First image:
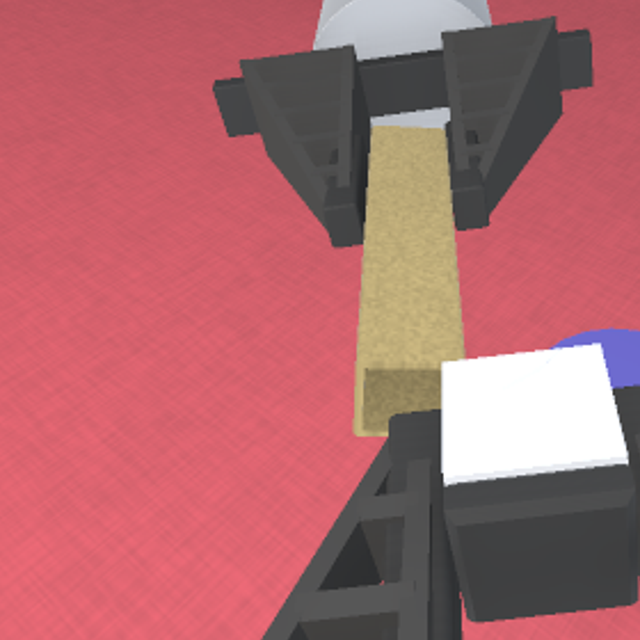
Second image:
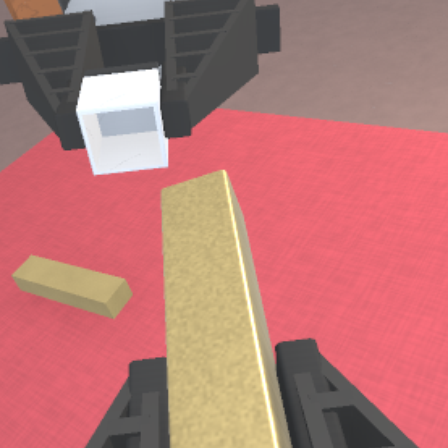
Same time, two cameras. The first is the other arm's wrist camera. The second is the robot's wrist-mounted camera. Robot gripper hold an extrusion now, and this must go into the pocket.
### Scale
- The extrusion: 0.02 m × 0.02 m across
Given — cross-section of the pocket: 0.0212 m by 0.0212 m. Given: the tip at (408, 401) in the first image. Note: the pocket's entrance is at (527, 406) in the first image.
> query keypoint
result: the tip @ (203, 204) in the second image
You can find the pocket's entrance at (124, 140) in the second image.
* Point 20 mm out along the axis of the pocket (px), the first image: (517, 321)
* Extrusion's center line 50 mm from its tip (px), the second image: (220, 340)
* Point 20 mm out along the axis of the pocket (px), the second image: (120, 181)
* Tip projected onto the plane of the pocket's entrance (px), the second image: (200, 169)
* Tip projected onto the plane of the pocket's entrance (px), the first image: (405, 480)
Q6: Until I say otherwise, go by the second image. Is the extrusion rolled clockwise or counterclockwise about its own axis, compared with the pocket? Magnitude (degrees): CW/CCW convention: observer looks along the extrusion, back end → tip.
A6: Counterclockwise, 12.7°
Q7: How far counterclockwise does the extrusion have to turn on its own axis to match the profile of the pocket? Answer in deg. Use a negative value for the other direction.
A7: -12.7
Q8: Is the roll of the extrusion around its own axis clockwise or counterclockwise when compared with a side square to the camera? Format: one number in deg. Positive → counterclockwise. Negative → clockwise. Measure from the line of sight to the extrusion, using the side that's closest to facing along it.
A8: 12.6
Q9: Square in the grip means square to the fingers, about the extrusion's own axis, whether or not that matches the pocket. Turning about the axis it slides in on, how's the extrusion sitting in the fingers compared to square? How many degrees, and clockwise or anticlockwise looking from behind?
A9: 12.7 degrees anticlockwise
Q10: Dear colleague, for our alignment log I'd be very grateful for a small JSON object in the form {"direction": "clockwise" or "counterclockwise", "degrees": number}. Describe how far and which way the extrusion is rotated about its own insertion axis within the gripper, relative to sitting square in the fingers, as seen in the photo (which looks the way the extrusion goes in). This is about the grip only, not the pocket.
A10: {"direction": "counterclockwise", "degrees": 12.7}
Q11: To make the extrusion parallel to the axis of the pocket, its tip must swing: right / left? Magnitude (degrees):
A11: Right, 1.4°
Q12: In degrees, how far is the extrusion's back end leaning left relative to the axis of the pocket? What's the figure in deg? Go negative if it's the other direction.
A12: -1.4
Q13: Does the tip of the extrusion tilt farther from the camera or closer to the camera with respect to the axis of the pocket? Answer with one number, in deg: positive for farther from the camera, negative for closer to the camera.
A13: 2.2
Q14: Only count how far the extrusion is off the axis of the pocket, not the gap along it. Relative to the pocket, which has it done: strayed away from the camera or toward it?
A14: away
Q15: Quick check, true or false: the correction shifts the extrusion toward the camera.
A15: True
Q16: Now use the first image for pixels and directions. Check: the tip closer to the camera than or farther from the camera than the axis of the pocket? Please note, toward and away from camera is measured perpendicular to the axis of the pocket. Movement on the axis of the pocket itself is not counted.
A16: Farther
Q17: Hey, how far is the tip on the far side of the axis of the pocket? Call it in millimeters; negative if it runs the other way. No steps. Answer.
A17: 16
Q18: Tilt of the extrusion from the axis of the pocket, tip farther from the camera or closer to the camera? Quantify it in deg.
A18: Farther, 1.8°
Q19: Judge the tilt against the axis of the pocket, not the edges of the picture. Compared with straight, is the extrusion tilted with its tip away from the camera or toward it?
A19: It's tilted with its tip away from the camera.
